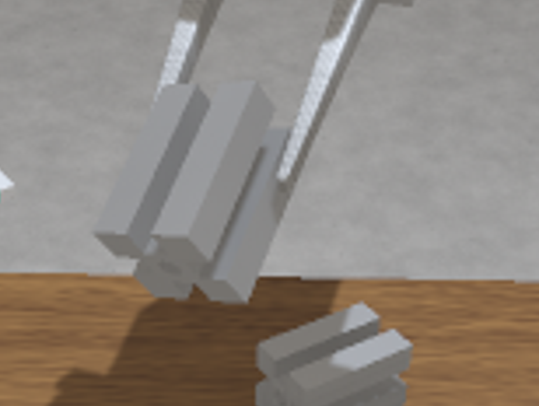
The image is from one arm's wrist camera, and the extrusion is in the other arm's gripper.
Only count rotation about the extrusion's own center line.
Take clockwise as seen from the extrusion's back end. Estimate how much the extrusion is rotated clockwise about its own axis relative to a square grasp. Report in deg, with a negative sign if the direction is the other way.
21

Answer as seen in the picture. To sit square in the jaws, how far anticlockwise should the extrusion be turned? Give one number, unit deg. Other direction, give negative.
-21

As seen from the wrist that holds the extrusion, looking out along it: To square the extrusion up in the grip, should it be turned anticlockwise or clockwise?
Anticlockwise
